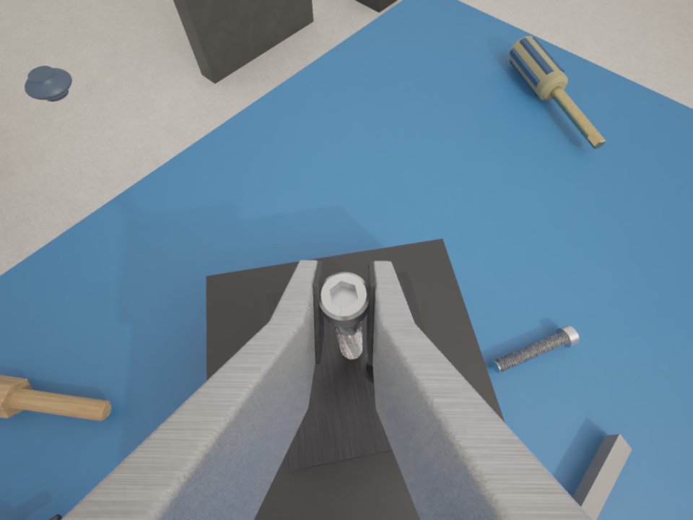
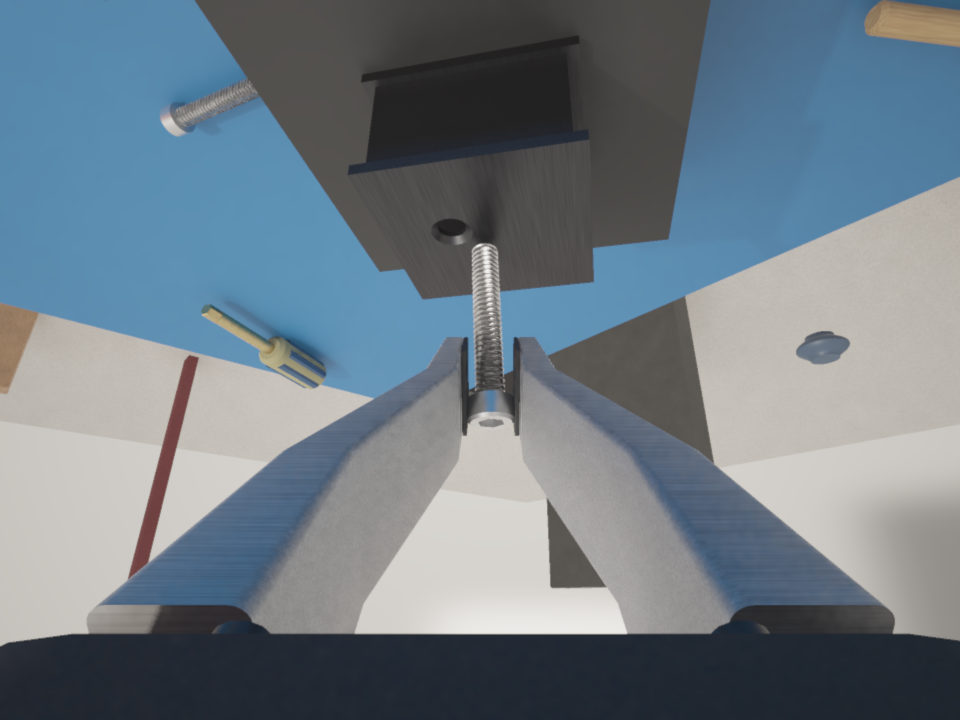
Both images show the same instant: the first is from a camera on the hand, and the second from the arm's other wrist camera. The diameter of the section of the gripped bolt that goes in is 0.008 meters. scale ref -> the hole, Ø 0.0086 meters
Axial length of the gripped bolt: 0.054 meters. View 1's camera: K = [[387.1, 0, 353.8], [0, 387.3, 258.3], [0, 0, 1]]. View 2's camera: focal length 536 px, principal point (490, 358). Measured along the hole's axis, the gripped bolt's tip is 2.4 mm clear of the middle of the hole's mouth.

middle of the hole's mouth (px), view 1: (378, 366)
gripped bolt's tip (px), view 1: (351, 348)
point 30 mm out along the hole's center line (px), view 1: (384, 343)
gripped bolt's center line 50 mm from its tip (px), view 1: (344, 300)
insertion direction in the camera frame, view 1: [-0.01, 0.47, 0.88]
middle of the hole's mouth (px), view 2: (451, 232)
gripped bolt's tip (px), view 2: (484, 250)
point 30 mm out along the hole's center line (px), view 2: (448, 322)
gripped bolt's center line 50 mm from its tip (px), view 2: (490, 406)
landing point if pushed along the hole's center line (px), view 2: (484, 244)
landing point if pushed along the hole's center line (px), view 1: (351, 350)
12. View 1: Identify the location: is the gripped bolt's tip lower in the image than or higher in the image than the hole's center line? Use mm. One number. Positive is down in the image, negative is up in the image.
-5.8
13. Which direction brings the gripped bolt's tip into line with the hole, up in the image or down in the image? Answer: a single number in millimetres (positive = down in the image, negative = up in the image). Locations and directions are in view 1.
5.8
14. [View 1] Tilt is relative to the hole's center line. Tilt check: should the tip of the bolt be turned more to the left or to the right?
left
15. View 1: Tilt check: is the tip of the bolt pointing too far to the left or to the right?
right
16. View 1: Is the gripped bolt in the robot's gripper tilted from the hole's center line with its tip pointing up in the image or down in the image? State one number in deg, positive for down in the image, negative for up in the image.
-1
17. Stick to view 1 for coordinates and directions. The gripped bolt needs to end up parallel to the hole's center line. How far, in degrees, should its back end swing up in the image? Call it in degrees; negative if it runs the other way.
1
